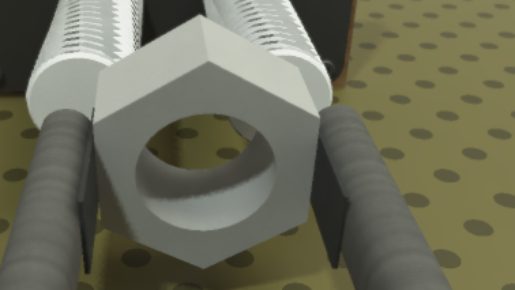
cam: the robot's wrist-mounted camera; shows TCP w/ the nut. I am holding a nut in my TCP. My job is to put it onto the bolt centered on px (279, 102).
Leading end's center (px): (198, 118)
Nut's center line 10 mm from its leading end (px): (202, 150)
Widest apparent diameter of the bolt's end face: 103 px
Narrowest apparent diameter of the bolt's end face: 89 px
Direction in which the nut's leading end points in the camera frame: [-0.04, -0.55, 0.83]
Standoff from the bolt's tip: 6.6 mm
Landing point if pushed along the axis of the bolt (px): (196, 101)
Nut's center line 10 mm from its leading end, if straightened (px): (201, 148)
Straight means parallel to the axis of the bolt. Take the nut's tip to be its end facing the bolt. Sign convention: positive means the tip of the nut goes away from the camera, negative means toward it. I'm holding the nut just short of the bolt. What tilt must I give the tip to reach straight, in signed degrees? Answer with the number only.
2
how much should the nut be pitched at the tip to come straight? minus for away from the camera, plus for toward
-2°
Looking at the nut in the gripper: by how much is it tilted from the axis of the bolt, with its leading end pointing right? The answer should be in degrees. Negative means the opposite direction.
0
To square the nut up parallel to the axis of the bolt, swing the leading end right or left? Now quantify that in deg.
0 degrees
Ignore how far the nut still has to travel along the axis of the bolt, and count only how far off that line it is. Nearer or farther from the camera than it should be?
nearer
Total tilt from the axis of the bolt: 2 degrees
